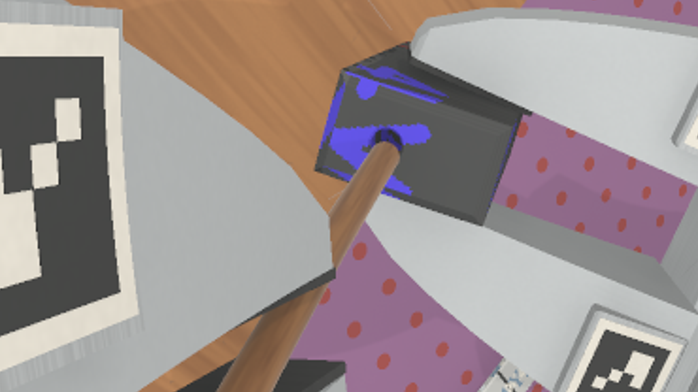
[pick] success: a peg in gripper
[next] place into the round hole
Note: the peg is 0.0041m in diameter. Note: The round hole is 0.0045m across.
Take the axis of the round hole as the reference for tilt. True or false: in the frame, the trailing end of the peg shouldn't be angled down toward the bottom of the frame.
True
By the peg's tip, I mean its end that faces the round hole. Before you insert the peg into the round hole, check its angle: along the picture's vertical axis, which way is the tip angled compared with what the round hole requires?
Up
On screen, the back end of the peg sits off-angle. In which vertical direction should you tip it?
Up
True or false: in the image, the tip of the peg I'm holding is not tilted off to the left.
True
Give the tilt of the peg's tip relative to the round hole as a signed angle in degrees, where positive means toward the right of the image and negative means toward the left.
+2°
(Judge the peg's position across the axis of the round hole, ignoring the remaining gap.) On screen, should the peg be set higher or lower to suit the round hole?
higher
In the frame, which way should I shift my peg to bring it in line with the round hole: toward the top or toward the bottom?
top
